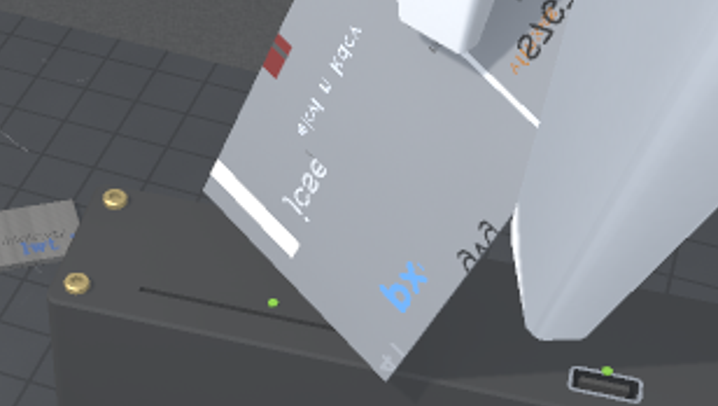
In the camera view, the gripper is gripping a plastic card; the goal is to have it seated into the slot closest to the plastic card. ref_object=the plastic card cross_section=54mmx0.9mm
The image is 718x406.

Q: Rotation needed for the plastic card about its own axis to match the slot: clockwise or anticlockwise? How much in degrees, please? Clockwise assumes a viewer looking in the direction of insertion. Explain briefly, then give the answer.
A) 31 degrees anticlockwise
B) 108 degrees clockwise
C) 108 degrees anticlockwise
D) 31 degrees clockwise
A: Across its tip, its midline runs from (208, 194) to (381, 376)
Matched to the slot, that would run from (175, 228) to (408, 338)
So it's rolled about 31° clockwise
=> A

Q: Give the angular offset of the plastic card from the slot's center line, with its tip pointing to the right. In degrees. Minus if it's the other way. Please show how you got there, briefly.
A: Tip at (293, 284)
50 mm back along its center line: (411, 89)
If it were straight, that would be at (317, 65)
The difference has a component of 96.1 px to the right
At about 6.0 px/mm, that's 96.1 / 6.0 = 16.0 mm
Its back end leans asin(16.0 / 50) = 19° that way, so its tip points to the left
=> -19

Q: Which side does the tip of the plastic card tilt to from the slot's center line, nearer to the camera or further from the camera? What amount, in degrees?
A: 1 degree further

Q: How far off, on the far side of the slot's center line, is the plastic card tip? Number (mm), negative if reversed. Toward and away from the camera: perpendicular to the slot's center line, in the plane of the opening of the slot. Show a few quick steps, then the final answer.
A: Tip at (293, 284), slot at (269, 315)
Gap along the axis ≈ 7.1 mm
Pushed straight in, it lands at (290, 309)
Its miss has a component of 7.8 px further from the camera
Scale that way ≈ 3.58 px/mm
Offset = 7.8 / 3.58 = 2.2 mm
=> 2.2
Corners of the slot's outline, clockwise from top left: (145, 287), (397, 339), (396, 343), (143, 291)
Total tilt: 19 degrees
